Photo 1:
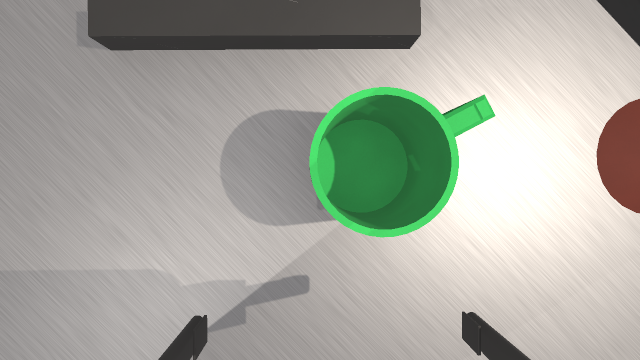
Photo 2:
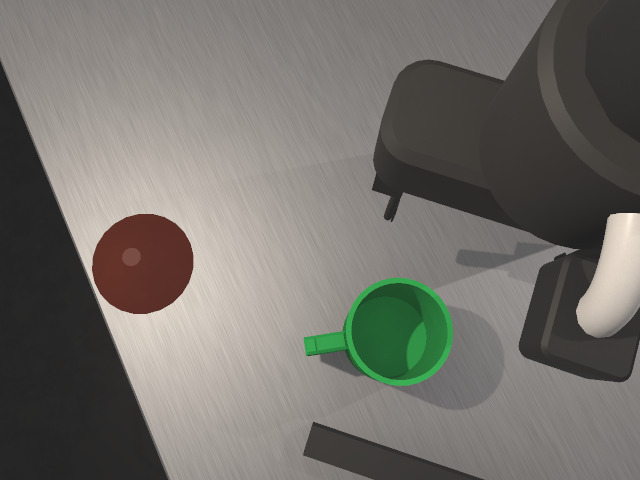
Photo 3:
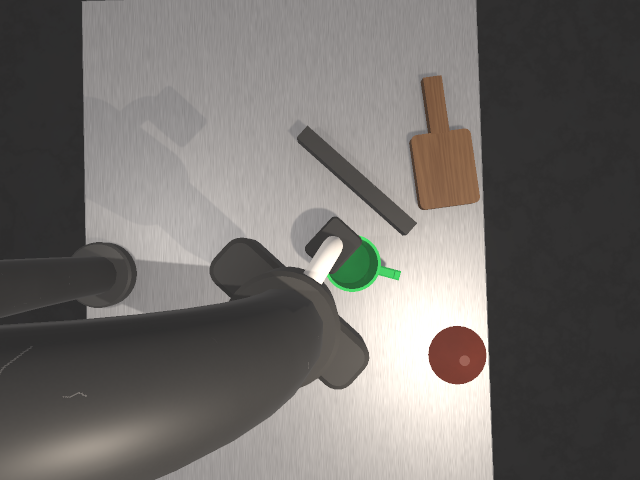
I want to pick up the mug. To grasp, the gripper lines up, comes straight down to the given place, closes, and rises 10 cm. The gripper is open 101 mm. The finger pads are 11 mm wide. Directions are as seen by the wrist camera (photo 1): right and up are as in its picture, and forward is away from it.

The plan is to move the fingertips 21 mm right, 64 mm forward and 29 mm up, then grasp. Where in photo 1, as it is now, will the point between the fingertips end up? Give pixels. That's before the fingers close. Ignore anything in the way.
(369, 233)

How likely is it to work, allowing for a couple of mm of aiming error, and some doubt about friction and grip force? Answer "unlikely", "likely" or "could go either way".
unlikely

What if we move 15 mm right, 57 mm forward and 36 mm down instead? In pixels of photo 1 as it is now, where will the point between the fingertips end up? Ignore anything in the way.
(358, 354)

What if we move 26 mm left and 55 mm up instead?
(270, 188)

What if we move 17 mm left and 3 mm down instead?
(293, 333)
